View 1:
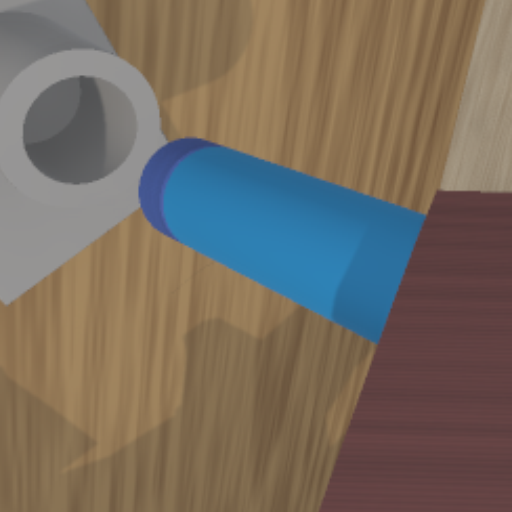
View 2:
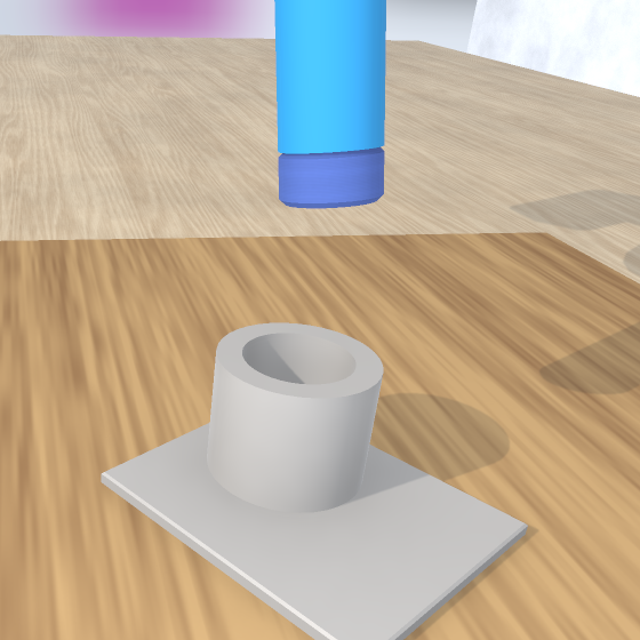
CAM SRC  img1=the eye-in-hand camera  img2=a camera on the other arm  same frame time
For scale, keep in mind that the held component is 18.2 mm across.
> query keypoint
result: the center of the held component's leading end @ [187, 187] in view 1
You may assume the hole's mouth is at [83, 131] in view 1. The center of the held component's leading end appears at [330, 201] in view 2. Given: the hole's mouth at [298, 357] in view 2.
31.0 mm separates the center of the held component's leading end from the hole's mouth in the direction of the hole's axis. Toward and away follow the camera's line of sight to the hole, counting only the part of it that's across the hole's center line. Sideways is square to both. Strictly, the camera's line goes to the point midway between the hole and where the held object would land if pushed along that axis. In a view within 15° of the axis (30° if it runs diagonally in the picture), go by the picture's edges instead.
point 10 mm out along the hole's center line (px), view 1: [110, 150]
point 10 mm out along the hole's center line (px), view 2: [305, 310]
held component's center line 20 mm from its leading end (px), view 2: [330, 85]
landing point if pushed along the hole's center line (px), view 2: [308, 355]
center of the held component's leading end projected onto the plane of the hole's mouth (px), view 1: [95, 127]
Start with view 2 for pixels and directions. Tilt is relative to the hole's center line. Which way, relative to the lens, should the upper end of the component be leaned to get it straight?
Toward the lens
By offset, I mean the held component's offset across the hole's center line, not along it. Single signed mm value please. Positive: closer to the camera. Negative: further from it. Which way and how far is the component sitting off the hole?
-2
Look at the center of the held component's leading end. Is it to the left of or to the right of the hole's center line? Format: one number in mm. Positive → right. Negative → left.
2
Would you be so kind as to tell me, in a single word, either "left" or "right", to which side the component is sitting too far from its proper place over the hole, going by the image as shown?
right
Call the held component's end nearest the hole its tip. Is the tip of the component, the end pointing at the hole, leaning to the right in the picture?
Yes
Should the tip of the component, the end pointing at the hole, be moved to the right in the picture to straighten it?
No
